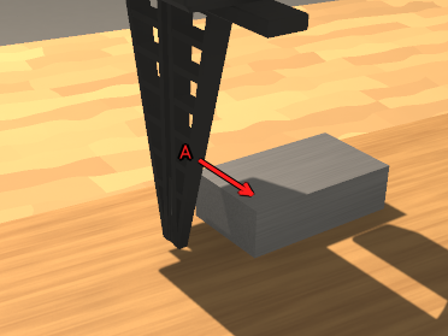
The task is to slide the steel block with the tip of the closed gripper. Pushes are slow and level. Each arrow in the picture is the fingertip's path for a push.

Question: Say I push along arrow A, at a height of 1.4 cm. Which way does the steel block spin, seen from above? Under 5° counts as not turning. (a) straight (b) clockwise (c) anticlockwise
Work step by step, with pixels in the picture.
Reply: The push goes from (200, 160) to (251, 193).
In the picture, it goes mostly right.
The center of mass is at (292, 190). Projected to the push's height, it's at (293, 186).
The push's line passes below the center of mass.
Pushing right, below the center of mass, turns it counterclockwise.
Answer: c
